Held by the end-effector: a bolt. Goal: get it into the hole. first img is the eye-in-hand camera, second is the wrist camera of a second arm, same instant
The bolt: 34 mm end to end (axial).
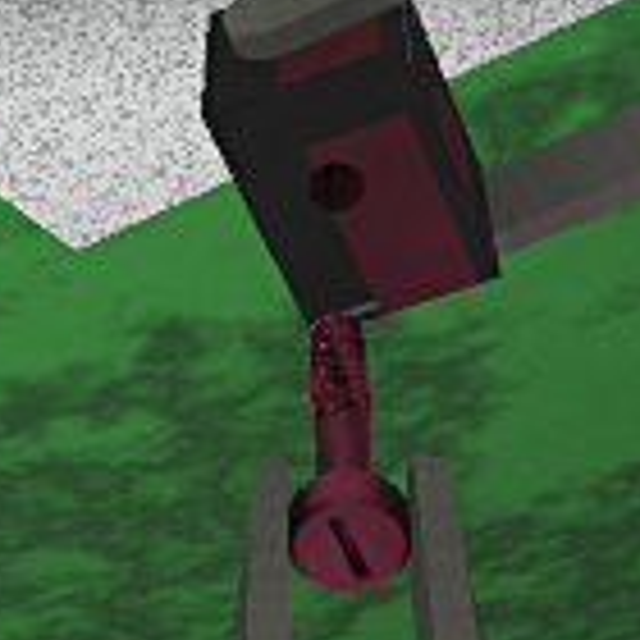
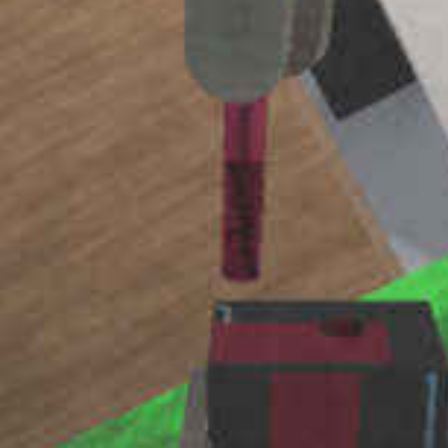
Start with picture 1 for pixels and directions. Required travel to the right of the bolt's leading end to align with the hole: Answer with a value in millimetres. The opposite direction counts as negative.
1

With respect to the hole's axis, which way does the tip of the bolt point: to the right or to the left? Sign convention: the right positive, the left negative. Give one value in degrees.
-1

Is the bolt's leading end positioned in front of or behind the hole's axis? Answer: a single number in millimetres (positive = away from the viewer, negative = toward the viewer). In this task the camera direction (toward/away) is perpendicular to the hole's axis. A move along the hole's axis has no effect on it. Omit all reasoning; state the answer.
15

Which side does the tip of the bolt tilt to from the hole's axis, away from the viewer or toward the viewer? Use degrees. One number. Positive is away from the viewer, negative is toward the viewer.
2

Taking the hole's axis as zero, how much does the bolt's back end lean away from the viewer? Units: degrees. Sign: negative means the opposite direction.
-2
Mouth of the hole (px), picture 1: [336, 187]
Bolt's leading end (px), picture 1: [337, 333]
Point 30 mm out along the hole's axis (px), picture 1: [345, 363]
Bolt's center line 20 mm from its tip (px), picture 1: [344, 450]
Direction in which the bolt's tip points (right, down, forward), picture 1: [-0.01, -0.51, 0.86]
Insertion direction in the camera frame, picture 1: [0.00, -0.55, 0.84]
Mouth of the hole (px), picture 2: [342, 328]
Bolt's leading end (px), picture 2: [241, 274]
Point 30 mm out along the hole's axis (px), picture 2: [347, 115]
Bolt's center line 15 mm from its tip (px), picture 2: [244, 173]
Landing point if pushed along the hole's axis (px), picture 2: [241, 310]
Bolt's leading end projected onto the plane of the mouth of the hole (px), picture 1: [335, 303]

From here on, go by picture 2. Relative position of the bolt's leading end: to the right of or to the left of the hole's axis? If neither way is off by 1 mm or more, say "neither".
Left
